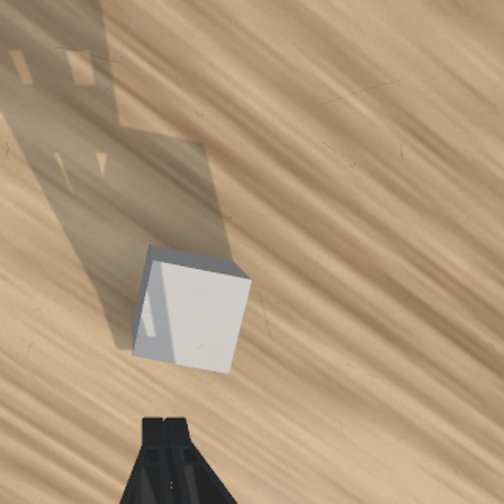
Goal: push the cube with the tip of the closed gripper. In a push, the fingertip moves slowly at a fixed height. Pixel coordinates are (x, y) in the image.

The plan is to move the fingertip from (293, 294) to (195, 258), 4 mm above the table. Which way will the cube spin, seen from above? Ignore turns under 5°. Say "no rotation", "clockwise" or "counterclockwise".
counterclockwise

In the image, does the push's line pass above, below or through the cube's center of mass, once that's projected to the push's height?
Above it

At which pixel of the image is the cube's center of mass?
(186, 305)

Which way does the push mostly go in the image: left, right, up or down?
left
